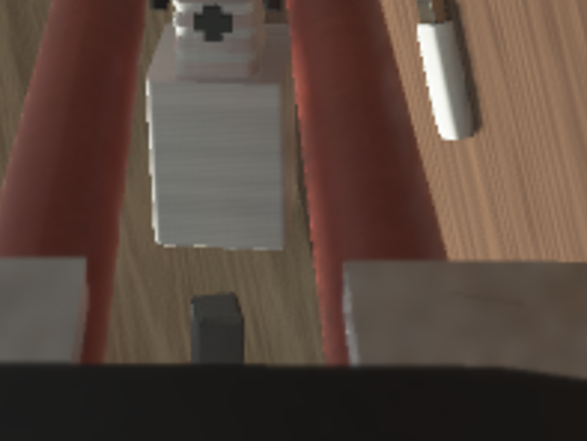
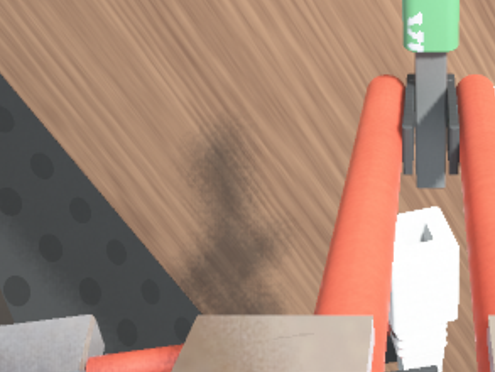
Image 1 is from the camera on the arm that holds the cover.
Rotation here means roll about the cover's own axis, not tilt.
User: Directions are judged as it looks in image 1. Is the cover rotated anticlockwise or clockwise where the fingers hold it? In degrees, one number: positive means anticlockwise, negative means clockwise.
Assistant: -7
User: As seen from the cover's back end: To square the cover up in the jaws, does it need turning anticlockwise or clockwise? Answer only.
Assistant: Anticlockwise
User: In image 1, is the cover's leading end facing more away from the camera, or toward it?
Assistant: Away
